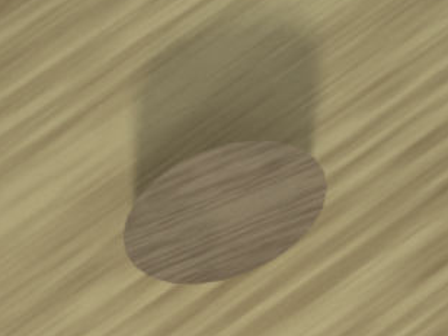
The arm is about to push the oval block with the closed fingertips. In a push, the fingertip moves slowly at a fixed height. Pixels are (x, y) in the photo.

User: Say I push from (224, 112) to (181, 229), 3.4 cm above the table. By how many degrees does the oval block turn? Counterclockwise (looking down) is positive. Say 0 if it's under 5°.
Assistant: 34
